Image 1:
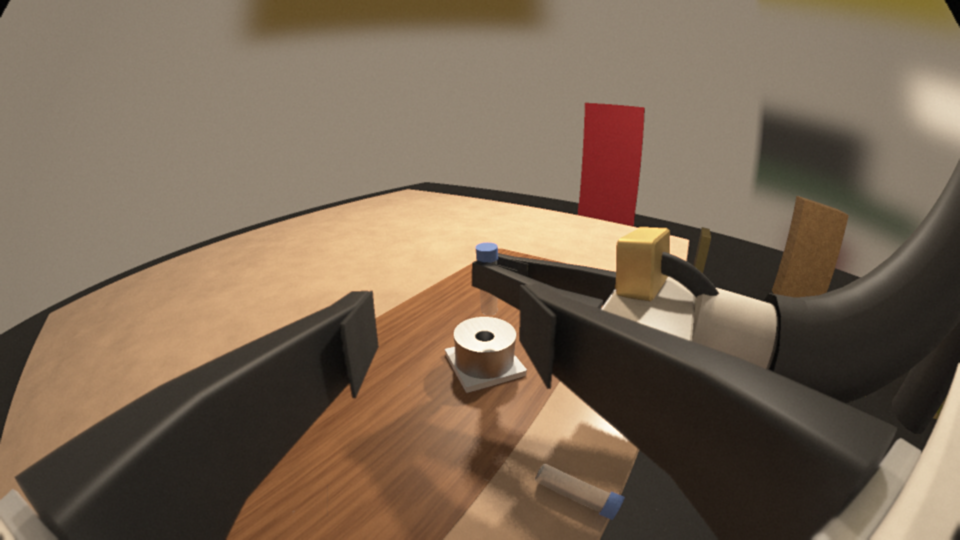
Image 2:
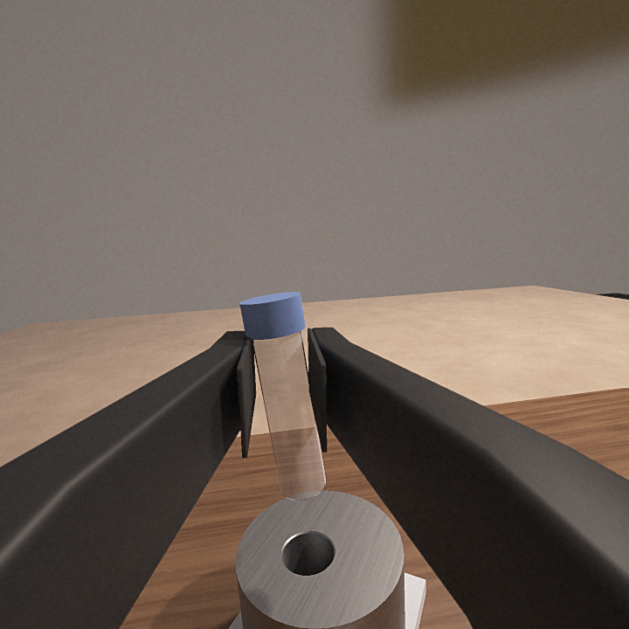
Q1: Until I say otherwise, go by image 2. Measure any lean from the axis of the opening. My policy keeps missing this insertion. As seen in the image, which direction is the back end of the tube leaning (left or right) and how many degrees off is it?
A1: Left, 5 degrees

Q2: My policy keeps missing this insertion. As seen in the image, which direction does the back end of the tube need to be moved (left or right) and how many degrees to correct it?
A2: Right, 5 degrees

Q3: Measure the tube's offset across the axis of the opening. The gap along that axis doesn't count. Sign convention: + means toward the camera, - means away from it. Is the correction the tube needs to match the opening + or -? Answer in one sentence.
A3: The correction is -.
